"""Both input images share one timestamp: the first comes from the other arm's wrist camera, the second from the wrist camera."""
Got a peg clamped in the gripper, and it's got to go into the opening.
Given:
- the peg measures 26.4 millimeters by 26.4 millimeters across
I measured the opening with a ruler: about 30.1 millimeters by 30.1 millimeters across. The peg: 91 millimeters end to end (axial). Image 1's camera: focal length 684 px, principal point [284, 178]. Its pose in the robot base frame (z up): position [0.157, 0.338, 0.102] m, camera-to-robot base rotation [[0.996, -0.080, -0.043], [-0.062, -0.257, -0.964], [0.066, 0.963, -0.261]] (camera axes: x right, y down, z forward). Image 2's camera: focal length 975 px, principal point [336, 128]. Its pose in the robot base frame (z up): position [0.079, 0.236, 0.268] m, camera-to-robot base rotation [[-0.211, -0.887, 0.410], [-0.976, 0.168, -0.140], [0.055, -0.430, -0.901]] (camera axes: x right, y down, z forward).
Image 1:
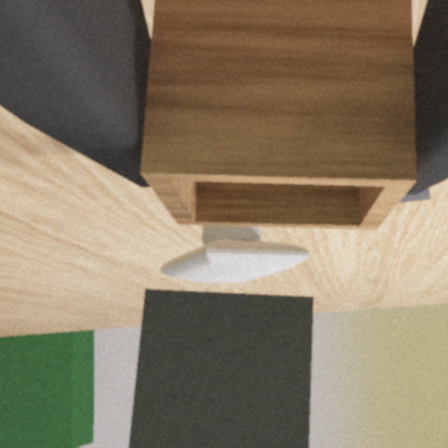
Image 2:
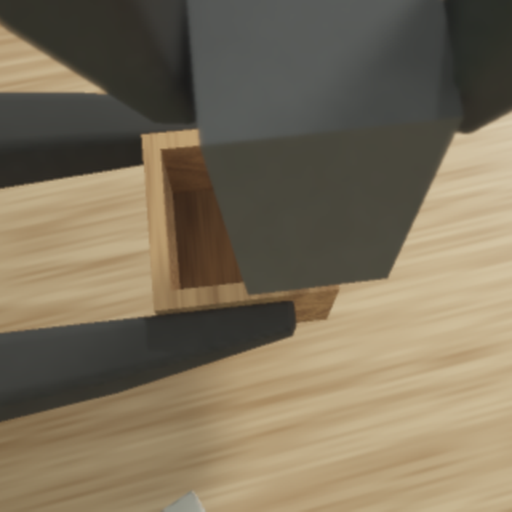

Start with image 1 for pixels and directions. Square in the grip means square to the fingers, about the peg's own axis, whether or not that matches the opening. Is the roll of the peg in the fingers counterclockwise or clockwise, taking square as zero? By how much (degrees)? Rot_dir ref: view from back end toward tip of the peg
9° counterclockwise

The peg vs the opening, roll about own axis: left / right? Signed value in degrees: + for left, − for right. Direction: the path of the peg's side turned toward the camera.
0

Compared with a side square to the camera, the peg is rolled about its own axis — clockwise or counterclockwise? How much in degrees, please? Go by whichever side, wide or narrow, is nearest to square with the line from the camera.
3° counterclockwise

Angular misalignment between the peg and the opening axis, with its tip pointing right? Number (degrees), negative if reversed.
1

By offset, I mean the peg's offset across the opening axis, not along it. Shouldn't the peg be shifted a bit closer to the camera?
Yes

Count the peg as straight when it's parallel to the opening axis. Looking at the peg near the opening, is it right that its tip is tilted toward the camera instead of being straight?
No

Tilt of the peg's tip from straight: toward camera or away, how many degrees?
Away, 3°
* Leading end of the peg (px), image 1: [233, 303]
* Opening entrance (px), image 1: [277, 206]
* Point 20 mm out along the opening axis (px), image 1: [274, 333]
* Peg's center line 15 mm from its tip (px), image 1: [227, 392]
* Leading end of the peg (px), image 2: [309, 219]
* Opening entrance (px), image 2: [238, 210]
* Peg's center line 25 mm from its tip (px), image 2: [311, 183]
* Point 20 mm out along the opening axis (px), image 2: [237, 181]
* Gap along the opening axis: 15 mm
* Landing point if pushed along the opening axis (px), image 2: [306, 237]
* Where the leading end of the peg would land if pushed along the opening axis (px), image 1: [237, 220]

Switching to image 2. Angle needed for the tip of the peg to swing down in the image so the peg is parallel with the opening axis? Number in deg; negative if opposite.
2

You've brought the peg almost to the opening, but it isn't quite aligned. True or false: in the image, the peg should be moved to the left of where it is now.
True

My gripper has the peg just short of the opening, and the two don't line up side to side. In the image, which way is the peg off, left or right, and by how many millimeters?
Right, 14 mm
